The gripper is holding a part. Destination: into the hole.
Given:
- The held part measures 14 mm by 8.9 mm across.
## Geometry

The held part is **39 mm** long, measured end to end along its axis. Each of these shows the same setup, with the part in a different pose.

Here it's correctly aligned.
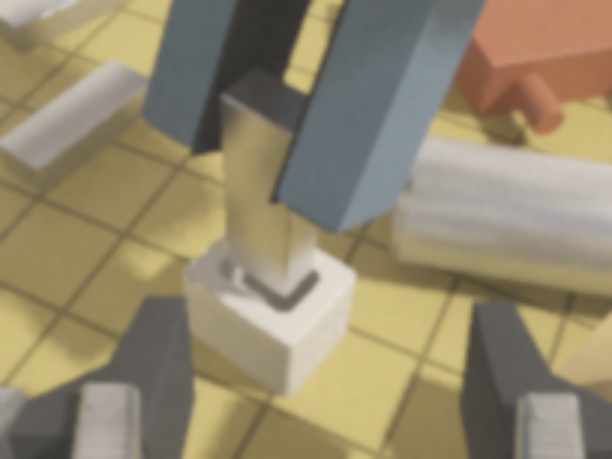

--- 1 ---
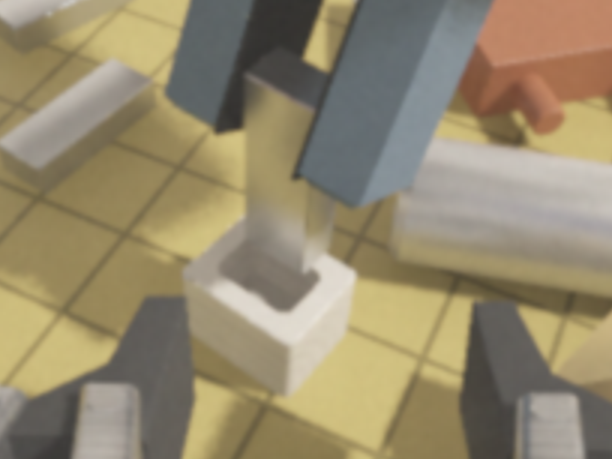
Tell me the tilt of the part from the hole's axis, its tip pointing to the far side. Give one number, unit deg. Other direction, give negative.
0
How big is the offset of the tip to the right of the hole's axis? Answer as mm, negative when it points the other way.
3
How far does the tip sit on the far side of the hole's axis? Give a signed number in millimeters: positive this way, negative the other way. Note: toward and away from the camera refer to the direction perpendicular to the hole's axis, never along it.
5
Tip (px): (287, 242)
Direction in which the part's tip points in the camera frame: [-0.04, 0.62, 0.79]

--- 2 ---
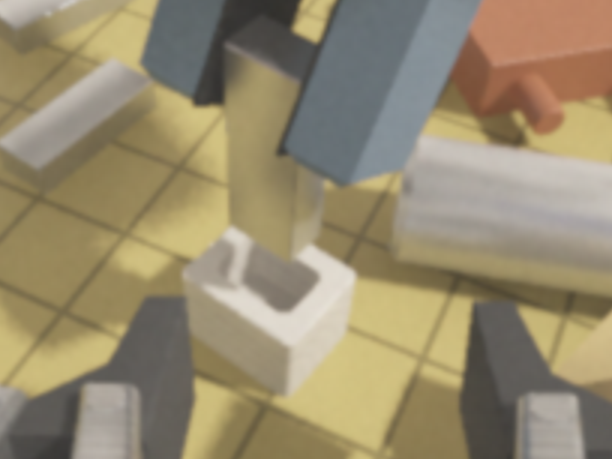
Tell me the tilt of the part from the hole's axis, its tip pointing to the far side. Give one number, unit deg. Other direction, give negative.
0
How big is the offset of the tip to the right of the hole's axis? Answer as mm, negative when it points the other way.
1
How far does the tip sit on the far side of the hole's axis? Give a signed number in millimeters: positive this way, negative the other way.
1
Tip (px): (273, 229)
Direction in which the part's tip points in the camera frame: [-0.04, 0.62, 0.79]

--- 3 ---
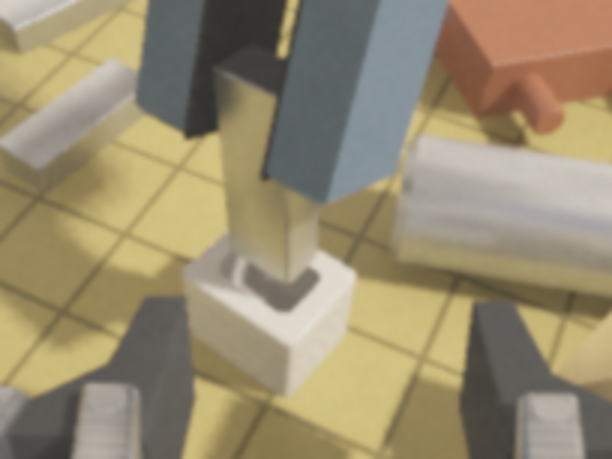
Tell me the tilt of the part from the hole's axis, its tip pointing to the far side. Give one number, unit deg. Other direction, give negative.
-5
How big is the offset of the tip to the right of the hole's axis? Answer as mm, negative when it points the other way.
1
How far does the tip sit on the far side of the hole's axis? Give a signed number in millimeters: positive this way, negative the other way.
0
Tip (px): (272, 253)
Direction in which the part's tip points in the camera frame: [0.01, 0.68, 0.73]

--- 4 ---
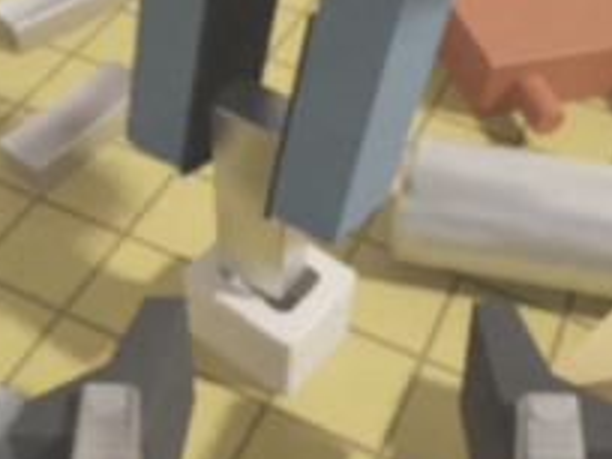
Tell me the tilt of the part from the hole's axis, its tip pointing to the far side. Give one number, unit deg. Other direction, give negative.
0
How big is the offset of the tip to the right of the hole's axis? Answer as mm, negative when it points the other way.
-2
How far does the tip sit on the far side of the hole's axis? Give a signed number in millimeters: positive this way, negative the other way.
0
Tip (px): (261, 267)
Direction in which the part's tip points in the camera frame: [-0.04, 0.62, 0.79]

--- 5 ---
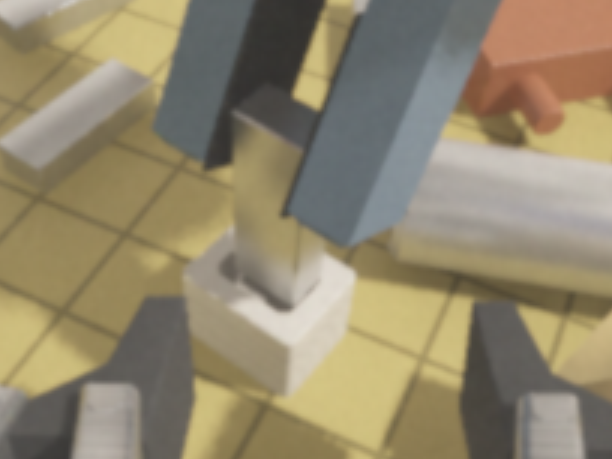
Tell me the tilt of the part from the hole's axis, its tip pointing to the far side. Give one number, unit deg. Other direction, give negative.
0
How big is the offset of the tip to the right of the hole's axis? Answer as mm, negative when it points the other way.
2
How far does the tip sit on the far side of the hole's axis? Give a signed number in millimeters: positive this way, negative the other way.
0
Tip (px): (277, 273)
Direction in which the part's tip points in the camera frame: [-0.04, 0.61, 0.79]
